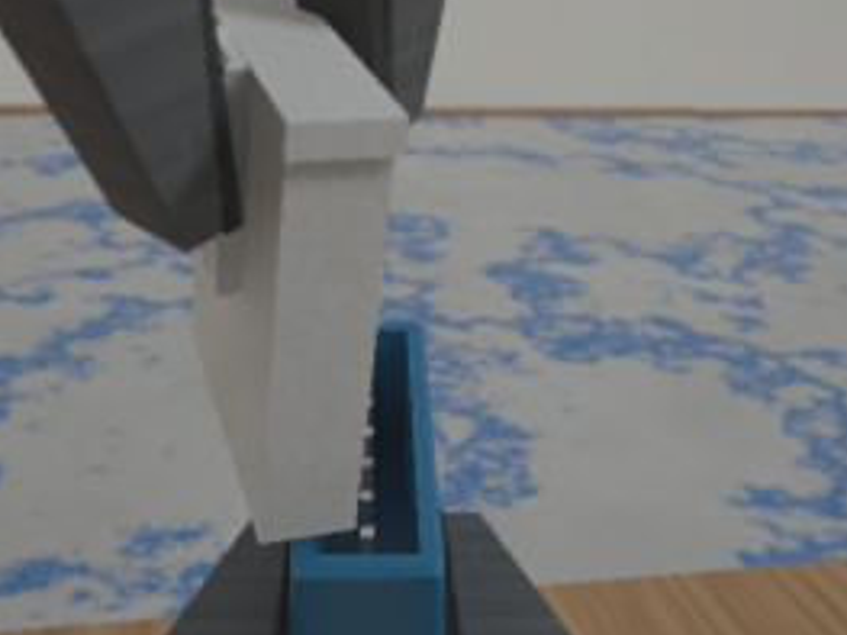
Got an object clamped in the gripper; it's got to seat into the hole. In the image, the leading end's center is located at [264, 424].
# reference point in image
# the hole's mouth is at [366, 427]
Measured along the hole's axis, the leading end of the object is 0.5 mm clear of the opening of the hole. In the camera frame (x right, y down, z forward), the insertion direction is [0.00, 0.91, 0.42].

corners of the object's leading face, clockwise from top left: [191, 338], [267, 330], [354, 532], [259, 548]
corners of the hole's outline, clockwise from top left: [325, 330], [407, 330], [420, 554], [313, 555]
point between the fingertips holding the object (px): [278, 172]
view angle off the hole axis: 51°
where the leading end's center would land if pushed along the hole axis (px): [264, 430]
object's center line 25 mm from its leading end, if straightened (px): [245, 56]
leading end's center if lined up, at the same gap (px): [366, 421]
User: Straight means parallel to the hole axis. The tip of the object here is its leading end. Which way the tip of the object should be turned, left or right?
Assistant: It should be turned to the right.
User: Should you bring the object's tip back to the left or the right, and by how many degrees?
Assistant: The right, 5°
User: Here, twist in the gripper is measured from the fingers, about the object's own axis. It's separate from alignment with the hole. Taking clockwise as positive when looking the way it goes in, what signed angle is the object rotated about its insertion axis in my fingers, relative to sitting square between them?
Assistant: 29°
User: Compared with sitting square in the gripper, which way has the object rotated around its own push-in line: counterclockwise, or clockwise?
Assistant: It has rotated clockwise, by 29 degrees.
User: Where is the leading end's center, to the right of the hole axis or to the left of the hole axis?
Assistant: left
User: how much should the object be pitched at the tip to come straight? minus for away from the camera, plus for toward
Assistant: -2°
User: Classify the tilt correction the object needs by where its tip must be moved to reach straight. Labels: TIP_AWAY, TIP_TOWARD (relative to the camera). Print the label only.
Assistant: TIP_AWAY
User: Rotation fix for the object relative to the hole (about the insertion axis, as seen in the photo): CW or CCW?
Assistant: CW
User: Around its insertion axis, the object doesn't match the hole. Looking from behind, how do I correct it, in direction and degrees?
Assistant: Clockwise by 18°
